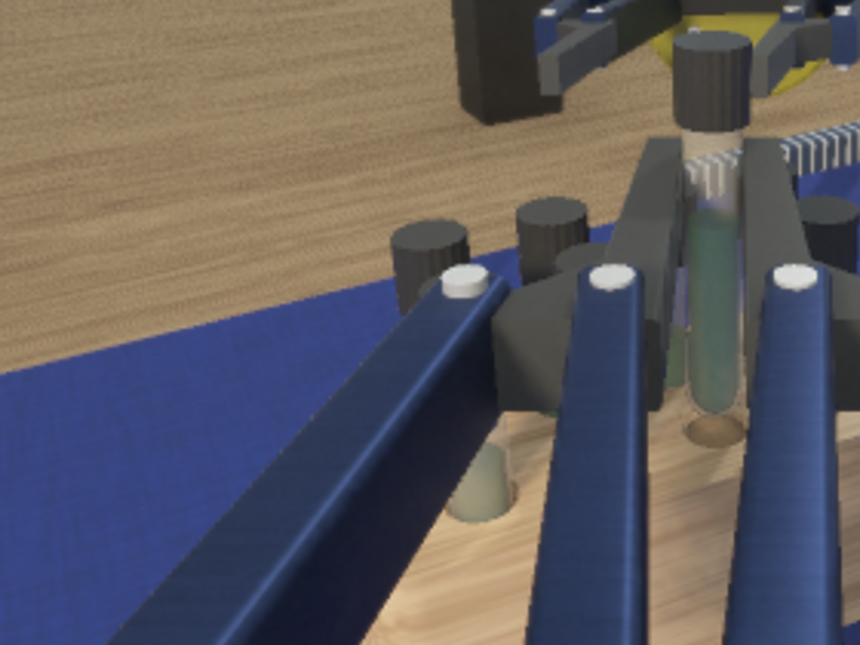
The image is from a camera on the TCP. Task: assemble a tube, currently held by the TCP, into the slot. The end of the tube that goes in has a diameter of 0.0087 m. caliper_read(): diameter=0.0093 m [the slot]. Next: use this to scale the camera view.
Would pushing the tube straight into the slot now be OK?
Yes. It's lined up and straight, so guide it straight in.
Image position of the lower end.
[714, 414]
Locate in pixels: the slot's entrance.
[716, 427]
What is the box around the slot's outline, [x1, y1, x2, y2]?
[686, 410, 746, 445]
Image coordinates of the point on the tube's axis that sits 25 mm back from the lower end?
[713, 267]
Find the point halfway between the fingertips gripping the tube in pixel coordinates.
[713, 171]
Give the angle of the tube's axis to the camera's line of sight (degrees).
56
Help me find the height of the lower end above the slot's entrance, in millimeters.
2.5
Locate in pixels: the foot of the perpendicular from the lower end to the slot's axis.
[716, 413]
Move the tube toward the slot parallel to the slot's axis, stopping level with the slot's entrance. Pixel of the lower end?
[714, 428]
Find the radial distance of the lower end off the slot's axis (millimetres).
0.3
